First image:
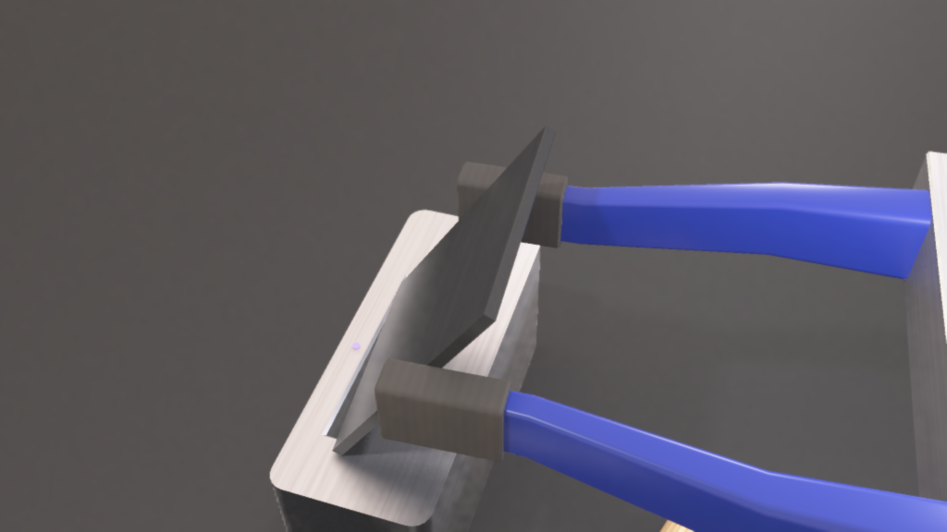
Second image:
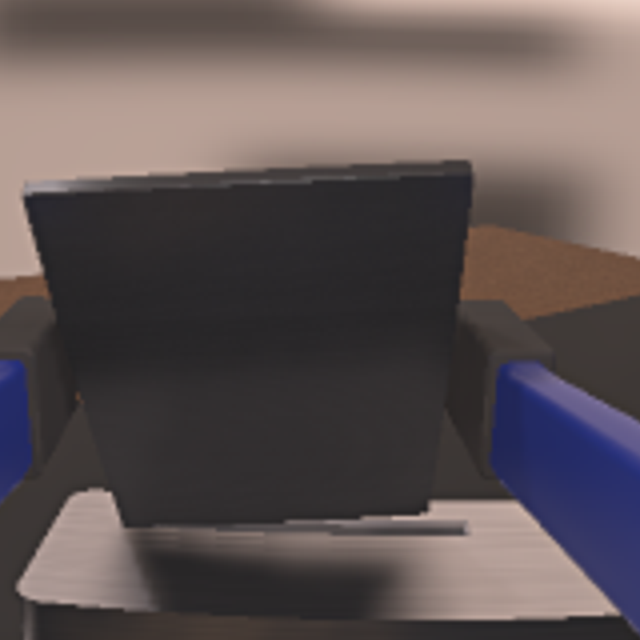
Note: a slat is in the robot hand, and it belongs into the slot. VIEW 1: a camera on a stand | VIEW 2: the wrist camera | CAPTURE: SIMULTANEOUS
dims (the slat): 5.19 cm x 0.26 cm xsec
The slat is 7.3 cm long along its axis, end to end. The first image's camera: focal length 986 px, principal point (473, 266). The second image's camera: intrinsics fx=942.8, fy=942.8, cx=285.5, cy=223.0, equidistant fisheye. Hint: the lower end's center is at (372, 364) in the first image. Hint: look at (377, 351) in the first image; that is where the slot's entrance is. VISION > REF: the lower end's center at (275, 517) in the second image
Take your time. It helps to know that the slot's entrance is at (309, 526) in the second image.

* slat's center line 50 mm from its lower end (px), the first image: (467, 270)
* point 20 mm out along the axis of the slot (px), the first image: (369, 298)
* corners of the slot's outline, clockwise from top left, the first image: (406, 276), (422, 280), (342, 438), (325, 433)
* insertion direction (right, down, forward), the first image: [0.02, 0.70, 0.71]
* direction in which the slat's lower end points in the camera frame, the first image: [-0.48, 0.47, 0.74]
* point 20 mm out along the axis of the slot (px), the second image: (311, 419)
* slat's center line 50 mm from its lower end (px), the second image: (257, 316)
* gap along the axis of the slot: 2 mm
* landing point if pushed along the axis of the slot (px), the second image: (274, 529)
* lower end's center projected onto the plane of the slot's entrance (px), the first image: (373, 370)

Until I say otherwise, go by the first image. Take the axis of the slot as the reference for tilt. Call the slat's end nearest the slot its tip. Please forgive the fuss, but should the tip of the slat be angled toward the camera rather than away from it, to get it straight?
Yes

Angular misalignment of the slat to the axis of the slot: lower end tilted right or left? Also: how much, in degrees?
left, 27 degrees

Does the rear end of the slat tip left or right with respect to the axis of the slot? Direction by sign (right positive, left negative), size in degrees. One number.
27

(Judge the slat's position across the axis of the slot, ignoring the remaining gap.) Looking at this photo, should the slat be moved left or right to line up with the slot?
It should be moved right.

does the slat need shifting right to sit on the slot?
yes

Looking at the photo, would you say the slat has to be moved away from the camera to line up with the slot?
Yes

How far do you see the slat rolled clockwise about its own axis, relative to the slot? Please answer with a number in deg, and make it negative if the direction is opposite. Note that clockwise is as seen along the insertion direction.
-4

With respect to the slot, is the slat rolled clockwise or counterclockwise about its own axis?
counterclockwise
